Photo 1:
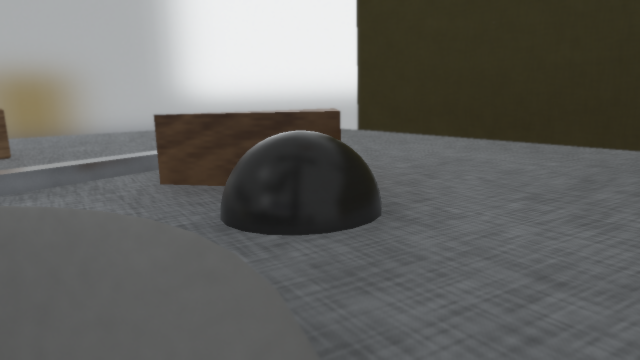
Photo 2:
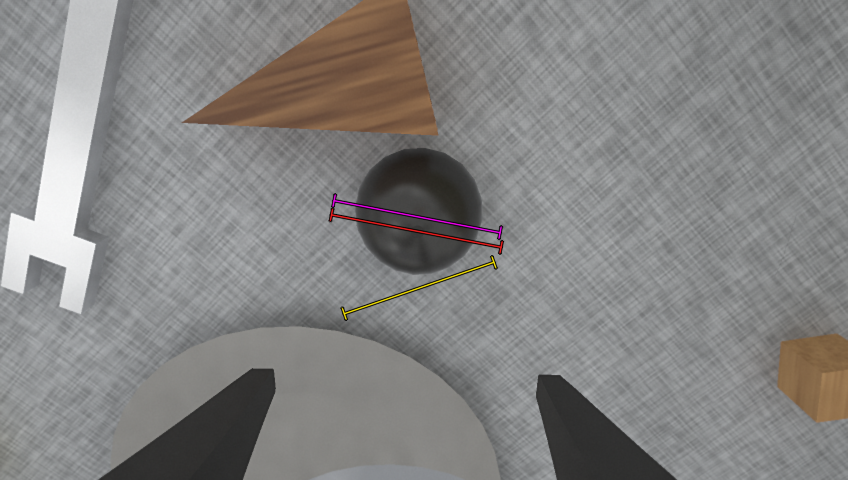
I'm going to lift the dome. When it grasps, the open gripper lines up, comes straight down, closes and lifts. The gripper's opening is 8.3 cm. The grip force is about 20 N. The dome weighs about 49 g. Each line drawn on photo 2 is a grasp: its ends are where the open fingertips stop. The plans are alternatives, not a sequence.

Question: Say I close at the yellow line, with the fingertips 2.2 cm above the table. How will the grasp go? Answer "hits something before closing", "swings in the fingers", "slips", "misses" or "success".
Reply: misses

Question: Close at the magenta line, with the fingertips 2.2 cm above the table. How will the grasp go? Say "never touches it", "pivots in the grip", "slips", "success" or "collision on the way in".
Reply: slips
